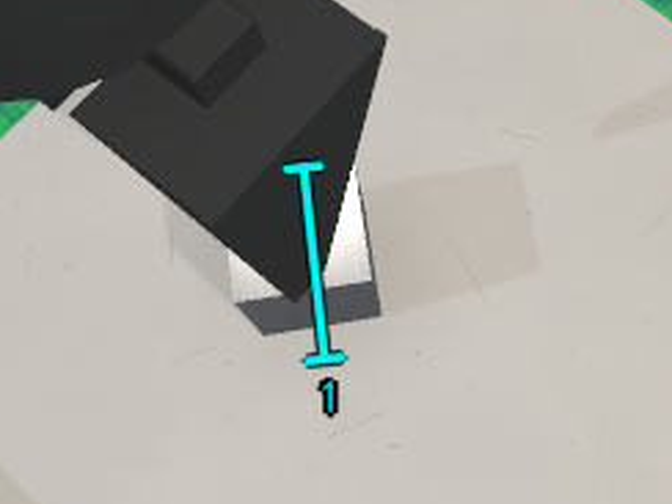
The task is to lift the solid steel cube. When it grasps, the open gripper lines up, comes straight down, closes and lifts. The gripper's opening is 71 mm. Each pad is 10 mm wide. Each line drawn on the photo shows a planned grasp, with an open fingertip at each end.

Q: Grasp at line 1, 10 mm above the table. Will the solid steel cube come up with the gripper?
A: Yes
